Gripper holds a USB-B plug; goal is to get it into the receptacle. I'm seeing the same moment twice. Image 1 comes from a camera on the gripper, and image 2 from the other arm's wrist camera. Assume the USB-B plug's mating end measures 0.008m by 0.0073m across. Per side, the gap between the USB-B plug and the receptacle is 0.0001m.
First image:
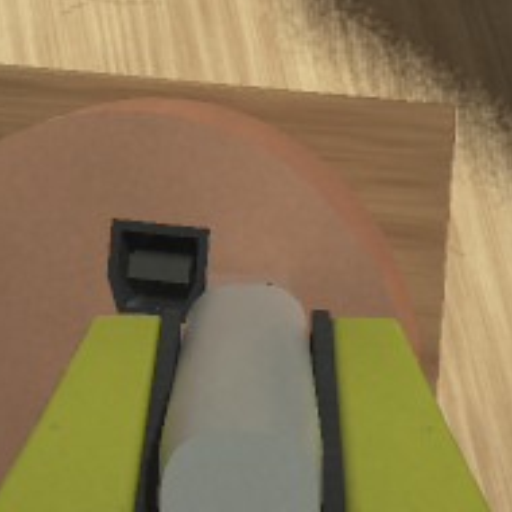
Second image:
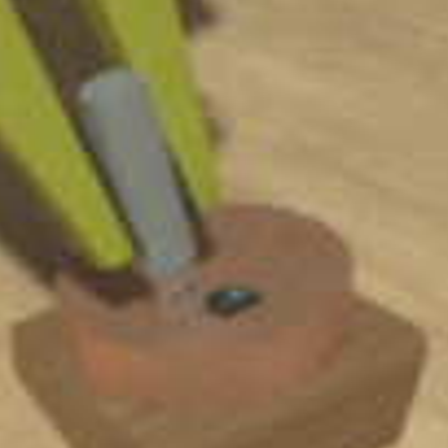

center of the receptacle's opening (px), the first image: (156, 271)
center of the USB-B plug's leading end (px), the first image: (247, 310)
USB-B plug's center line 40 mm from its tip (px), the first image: (241, 463)
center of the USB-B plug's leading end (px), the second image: (179, 310)
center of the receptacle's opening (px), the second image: (229, 300)
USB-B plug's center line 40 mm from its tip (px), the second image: (123, 127)
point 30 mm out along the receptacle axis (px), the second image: (217, 155)
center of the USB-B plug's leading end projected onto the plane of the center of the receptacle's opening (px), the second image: (179, 313)
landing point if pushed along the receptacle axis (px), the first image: (248, 308)
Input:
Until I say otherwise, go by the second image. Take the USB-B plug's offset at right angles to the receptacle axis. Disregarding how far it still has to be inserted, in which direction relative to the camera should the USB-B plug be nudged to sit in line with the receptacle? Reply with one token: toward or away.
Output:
away
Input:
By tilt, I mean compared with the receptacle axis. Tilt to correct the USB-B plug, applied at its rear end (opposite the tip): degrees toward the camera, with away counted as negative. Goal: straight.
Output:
-5.4°
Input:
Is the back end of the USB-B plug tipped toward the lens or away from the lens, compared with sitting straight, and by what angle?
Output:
Toward the lens, 5.4°
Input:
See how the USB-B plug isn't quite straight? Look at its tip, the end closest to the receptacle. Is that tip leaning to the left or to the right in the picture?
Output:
Right
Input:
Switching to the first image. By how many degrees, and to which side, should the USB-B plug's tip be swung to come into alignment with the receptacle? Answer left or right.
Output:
9.7 degrees, right
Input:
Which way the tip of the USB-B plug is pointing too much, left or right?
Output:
It points too much to the left.
